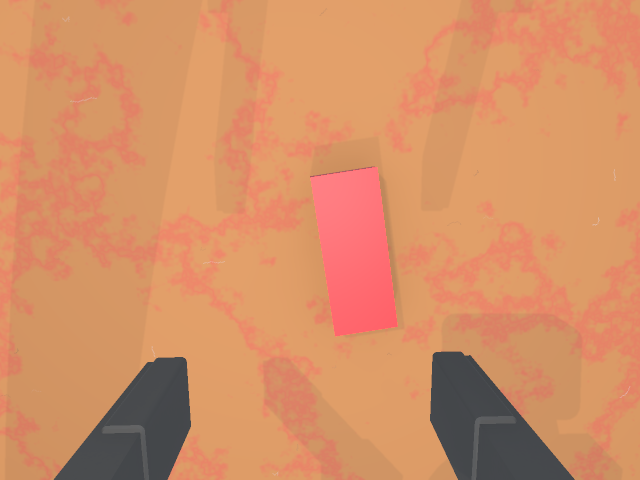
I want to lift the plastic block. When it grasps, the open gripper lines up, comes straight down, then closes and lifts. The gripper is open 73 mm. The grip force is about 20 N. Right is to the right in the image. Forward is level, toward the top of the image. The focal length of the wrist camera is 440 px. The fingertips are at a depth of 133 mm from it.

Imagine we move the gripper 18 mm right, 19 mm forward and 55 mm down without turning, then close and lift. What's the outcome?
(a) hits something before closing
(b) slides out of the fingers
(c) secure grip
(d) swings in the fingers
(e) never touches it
c

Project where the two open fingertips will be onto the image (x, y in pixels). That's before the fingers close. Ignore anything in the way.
(265, 281) and (439, 278)
